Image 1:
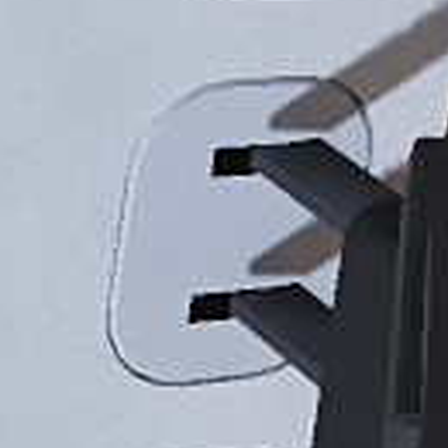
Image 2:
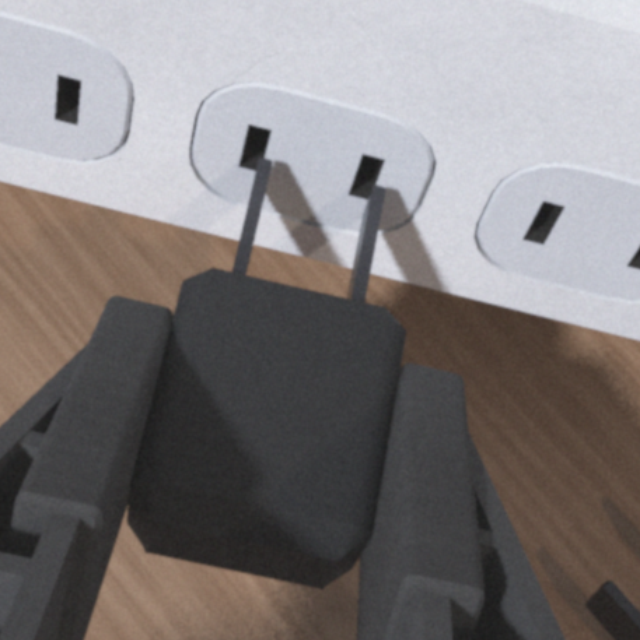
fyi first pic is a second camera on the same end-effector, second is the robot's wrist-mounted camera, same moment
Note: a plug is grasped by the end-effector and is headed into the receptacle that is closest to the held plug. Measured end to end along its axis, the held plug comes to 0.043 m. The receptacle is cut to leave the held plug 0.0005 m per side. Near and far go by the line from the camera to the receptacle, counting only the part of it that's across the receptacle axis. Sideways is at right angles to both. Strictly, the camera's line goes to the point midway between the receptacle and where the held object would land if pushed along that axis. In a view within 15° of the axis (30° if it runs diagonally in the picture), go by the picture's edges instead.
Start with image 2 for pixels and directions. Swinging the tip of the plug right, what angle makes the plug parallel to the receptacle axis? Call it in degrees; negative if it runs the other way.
0
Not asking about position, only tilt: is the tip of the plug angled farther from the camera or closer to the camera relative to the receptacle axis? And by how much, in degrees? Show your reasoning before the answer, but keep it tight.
If it were straight, the plug would be seen about 50° from end-on
It's seen about 58° from end-on
Its rear end leans 58 - 50 = 8° farther from the camera, so its tip points closer to the camera
=> 8° closer
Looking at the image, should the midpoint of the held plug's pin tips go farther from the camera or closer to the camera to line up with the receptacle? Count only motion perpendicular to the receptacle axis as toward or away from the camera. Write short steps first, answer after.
Image 2: tip at (319, 185), receptacle at (310, 163)
Image 1: tip at (271, 222), receptacle at (243, 233)
Let g be the gap along the axis, d the offset away from image 2's camera, and s the offset to the right in image 2
s ≈ 1.4 mm
In image 2 it looks 2.2 mm out along the axis: 0.76 g + 0.65 d = 2.2
In image 1 it looks 2.1 mm across the axis (right is positive): 0.74 d + 0.67 s = 2.1
Solving: g = 1.6 mm, d = 1.6 mm
=> closer
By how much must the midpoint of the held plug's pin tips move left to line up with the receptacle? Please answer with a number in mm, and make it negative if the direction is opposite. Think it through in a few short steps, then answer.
Tip at (319, 185), receptacle at (310, 163)
Gap along the axis ≈ 1.5 mm
Pushed straight in, it lands at (321, 175)
Its miss has a component of 12.8 px right
Scale that way ≈ 9.04 px/mm
Offset = 12.8 / 9.04 = 1.4 mm
=> 1.4
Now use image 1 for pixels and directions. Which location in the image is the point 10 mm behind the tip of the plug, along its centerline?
(345, 280)
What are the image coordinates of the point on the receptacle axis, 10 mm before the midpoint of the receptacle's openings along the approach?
(300, 293)
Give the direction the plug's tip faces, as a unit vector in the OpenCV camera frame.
[-0.61, -0.36, 0.70]
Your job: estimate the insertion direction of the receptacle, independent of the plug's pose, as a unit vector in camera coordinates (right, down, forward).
[-0.50, -0.37, 0.78]
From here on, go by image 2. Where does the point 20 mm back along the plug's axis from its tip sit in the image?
(285, 344)
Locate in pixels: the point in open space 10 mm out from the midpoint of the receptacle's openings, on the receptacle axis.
(296, 233)
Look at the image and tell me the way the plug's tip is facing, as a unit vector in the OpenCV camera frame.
[0.15, -0.88, 0.46]
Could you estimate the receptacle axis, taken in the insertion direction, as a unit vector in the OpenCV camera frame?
[0.12, -0.81, 0.57]
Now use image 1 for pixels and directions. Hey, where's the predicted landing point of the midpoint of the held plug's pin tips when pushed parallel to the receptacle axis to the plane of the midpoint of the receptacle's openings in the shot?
(263, 214)
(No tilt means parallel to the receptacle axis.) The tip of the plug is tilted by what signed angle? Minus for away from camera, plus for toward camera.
+6°
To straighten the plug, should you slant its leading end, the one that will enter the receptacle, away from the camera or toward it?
away
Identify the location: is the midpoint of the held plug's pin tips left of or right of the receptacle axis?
right
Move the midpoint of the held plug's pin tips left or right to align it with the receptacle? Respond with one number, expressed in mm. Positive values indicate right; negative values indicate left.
-2.1
